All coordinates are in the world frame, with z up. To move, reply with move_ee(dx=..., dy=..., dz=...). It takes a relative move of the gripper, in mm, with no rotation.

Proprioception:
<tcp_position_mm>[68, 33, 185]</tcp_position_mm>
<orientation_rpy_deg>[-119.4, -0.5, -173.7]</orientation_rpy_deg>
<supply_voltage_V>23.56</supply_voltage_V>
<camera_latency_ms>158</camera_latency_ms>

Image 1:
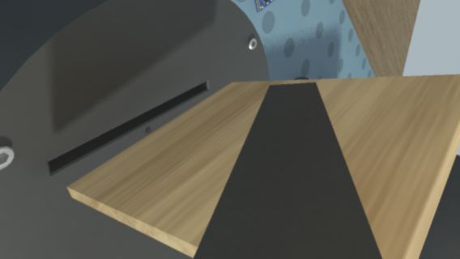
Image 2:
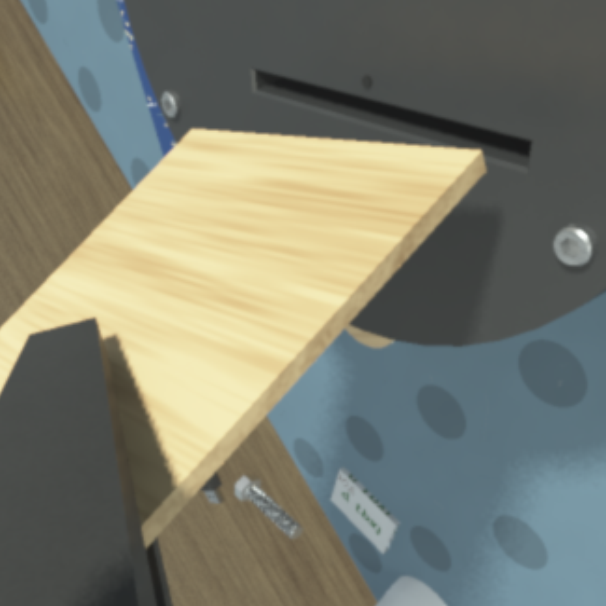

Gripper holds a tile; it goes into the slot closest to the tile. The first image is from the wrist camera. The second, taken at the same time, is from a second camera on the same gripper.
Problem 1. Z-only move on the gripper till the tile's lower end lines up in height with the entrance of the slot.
move_ee(dx=0, dy=0, dz=-13)
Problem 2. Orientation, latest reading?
[-119.4, -0.5, -173.7]
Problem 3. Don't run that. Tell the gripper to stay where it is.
move_ee(dx=0, dy=0, dz=0)
